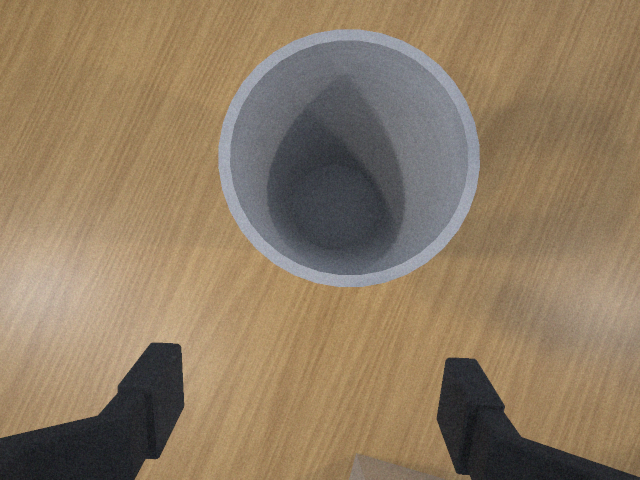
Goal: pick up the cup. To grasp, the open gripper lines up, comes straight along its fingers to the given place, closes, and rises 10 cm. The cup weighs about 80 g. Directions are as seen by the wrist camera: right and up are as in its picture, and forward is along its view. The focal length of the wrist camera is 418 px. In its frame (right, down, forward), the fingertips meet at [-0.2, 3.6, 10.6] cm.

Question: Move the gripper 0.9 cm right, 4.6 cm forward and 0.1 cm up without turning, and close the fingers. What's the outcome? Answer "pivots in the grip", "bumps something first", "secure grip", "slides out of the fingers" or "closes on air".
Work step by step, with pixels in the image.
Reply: Open fingertips: [249, 331] and [428, 340]
Their height above the table: 8.4 cm
Way in: clear.
Between the pads: nothing. They close 1.5 cm to the side of it.
Answer: closes on air
